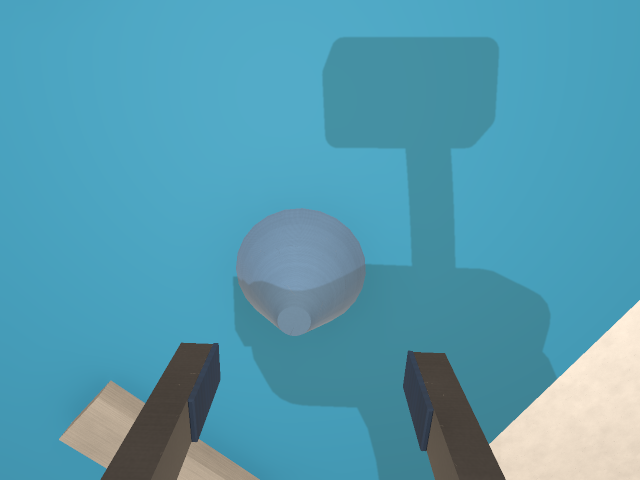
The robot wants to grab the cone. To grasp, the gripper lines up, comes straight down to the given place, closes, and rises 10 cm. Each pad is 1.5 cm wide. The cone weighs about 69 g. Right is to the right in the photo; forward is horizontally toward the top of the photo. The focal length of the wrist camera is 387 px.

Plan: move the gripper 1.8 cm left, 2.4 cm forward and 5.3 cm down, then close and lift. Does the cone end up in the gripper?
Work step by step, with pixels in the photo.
Open fingertips: (204, 243) and (345, 248)
Their height above the table: 2.4 cm
Way in: clear.
The fingers overlap it by 1.0 cm from their tips.
They only catch its edge, so the first finger pushes it aside.
Answer: No
